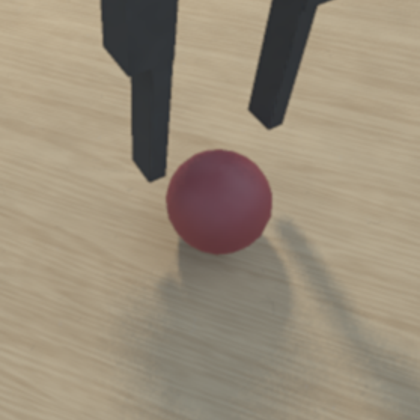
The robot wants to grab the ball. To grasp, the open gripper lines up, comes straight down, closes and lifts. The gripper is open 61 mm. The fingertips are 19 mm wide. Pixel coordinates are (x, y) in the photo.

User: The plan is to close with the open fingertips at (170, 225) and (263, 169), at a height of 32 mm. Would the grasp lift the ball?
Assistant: Yes.
